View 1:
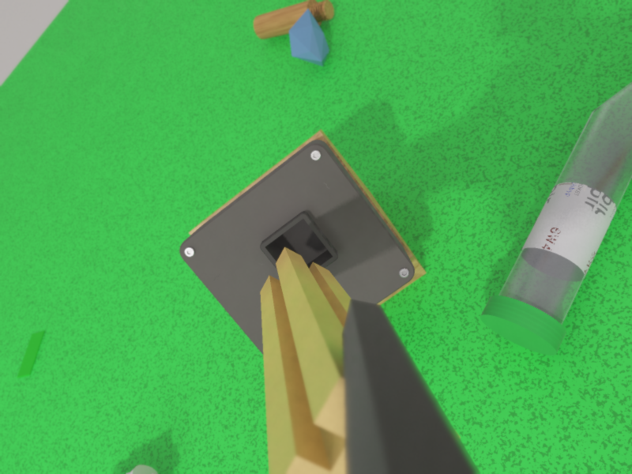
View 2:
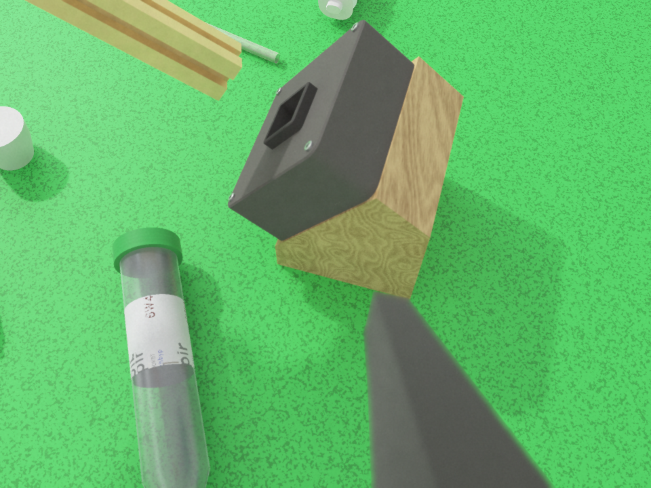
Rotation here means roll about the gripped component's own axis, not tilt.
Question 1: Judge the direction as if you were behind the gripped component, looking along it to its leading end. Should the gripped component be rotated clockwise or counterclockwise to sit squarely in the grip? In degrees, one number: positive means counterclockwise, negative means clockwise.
+18

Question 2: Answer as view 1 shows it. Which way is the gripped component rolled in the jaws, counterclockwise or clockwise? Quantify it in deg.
clockwise, 18 degrees

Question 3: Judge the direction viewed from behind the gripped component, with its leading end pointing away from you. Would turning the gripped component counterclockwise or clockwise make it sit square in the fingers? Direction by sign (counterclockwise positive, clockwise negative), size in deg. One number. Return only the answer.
+18
